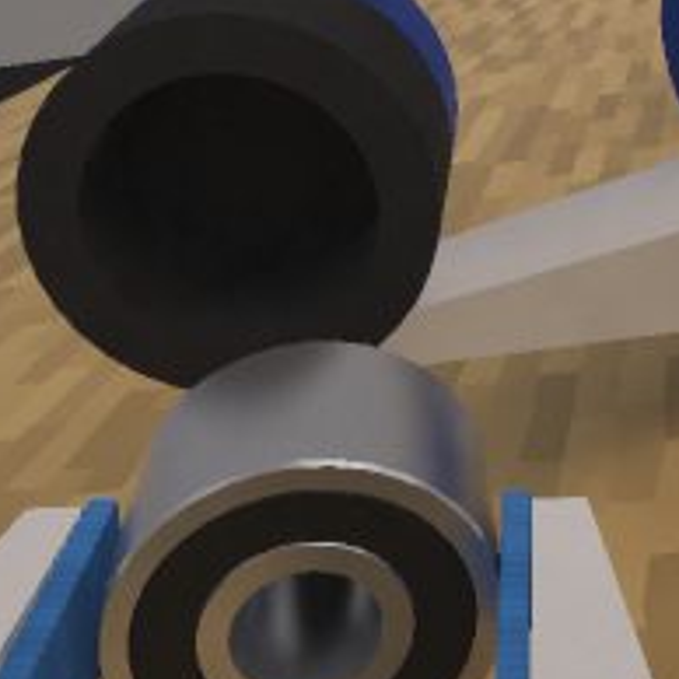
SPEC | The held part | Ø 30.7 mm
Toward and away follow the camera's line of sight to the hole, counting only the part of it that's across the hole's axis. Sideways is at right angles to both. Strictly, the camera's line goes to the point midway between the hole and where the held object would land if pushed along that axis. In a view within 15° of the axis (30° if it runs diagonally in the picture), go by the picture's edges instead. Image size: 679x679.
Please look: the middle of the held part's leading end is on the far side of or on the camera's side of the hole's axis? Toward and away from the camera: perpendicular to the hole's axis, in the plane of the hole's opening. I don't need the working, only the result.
far side

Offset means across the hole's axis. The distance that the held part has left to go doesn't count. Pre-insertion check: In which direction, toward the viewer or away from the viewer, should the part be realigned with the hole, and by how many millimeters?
Toward the viewer, 9.9 mm

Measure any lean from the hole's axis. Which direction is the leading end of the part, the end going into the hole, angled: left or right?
left

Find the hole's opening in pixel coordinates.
(229, 212)

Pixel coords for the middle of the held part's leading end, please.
(315, 494)

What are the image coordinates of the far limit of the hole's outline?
(185, 335)

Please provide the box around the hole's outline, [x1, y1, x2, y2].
[79, 74, 378, 343]

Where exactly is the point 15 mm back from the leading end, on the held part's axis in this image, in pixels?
(307, 633)

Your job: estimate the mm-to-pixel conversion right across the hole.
9.8

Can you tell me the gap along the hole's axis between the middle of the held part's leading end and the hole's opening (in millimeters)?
22.8 mm

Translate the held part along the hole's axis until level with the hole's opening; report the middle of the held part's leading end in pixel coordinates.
(354, 342)

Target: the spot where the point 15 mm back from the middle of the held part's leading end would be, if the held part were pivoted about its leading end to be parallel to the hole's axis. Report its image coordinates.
(278, 634)

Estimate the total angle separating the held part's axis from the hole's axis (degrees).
8 degrees
